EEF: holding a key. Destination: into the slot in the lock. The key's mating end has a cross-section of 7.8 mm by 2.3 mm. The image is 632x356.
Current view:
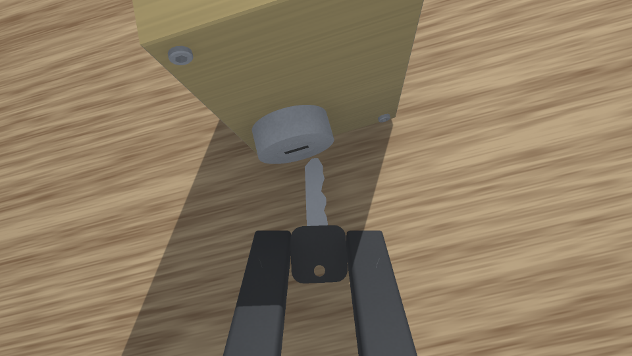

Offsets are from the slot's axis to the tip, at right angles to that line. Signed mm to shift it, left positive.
6 mm
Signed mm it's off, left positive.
-6 mm
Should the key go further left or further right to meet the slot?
left
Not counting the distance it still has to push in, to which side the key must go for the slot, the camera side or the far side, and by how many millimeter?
To the camera side, 12 mm.
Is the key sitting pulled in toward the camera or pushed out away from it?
Pushed out away from the camera, 12 mm.
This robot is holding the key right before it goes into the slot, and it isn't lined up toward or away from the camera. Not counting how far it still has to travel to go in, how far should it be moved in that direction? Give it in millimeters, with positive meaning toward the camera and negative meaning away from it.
+12 mm
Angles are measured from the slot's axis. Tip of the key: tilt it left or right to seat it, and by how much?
Left by 13°
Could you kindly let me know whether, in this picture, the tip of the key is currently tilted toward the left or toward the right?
The tip is tilted toward the right.
